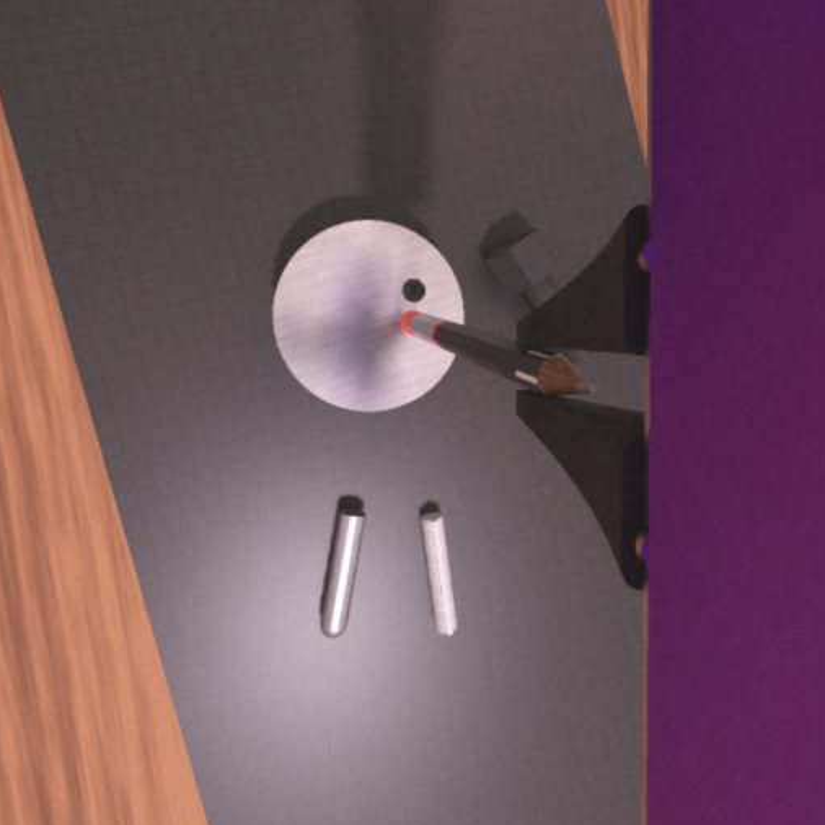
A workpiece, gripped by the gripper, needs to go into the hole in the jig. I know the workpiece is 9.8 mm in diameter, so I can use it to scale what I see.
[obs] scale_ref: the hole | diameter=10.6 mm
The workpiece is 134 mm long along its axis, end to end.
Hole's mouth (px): [413, 290]
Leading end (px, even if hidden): [411, 321]
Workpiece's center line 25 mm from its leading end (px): [428, 328]
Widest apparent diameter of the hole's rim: 24 px
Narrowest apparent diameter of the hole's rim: 23 px
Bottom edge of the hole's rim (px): [413, 302]
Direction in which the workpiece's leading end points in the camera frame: [-0.29, -0.10, 0.95]
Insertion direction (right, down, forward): [-0.23, 0.02, 0.97]
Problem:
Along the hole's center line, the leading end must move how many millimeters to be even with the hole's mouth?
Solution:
Hard to tell when looking along the axis: roughly 1 to 26 mm. A look from the side would settle it.
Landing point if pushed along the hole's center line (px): [406, 322]
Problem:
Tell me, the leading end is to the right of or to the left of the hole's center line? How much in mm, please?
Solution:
3.5 mm left
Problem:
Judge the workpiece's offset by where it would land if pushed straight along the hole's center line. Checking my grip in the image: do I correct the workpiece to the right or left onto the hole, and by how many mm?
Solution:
Right, 3.5 mm
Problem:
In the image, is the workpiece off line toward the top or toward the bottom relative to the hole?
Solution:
Toward the bottom
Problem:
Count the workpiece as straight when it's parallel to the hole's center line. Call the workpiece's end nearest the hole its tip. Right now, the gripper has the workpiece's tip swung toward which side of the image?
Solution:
Left
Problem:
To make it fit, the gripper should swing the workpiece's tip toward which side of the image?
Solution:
Right
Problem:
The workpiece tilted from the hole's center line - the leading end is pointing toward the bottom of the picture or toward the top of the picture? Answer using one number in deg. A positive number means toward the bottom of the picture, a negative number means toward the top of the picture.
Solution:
-7
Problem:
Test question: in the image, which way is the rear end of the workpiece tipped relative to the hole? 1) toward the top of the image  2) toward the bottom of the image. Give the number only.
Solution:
2
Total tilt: 8°
